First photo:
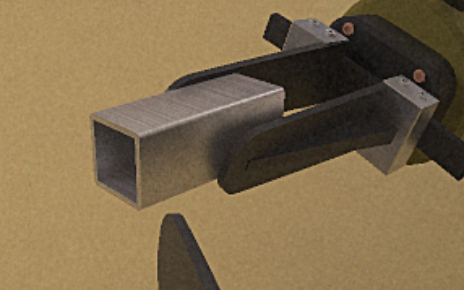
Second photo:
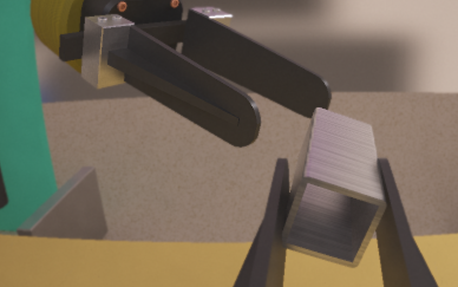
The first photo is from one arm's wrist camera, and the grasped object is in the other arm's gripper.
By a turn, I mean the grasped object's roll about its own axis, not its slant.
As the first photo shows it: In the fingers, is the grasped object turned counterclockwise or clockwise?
Counterclockwise
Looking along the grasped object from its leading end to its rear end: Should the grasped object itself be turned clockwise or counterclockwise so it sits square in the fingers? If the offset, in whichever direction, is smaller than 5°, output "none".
Clockwise
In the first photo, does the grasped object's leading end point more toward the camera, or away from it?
Toward
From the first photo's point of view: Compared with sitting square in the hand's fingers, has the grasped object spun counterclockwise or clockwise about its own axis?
Counterclockwise
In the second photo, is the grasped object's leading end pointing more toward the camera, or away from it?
Away
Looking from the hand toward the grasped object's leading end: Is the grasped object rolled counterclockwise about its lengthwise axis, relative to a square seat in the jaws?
No
